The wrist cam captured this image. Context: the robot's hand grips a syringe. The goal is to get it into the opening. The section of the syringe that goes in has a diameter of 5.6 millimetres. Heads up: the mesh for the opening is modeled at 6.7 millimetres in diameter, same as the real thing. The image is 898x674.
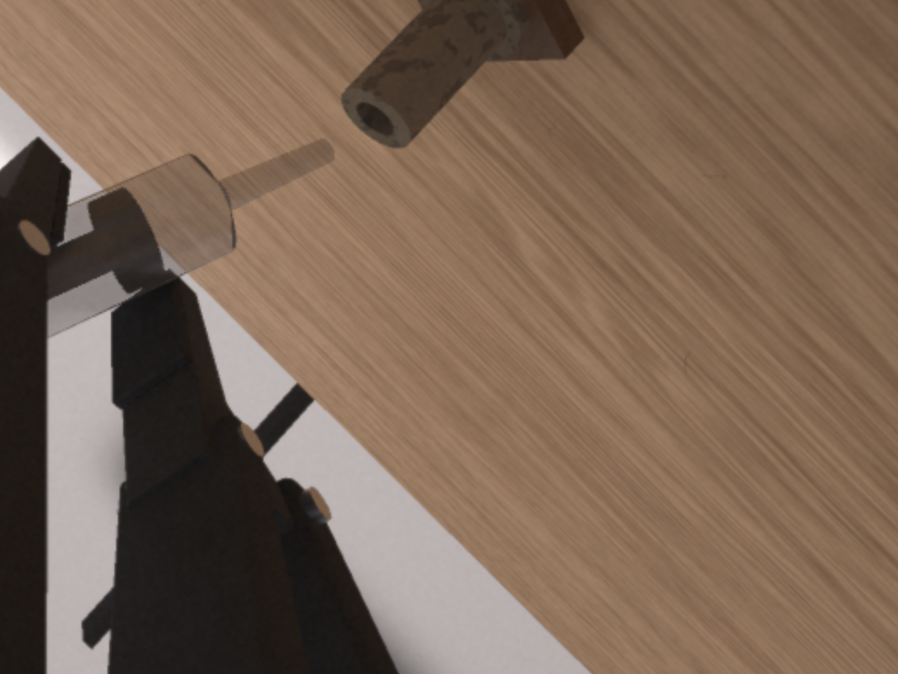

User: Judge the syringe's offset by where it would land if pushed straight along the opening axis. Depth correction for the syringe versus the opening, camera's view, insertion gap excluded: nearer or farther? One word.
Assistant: nearer
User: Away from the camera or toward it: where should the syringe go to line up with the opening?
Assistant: Toward it
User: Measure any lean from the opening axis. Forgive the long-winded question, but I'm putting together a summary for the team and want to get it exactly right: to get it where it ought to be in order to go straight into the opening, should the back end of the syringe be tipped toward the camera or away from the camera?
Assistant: Away
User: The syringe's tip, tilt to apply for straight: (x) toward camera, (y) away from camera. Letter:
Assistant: x
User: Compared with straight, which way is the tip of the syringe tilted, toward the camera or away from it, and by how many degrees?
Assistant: Away from the camera, 9°
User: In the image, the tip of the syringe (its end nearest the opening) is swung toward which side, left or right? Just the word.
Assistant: right
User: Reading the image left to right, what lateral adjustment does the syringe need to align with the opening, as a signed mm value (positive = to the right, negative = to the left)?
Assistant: +2.1 mm
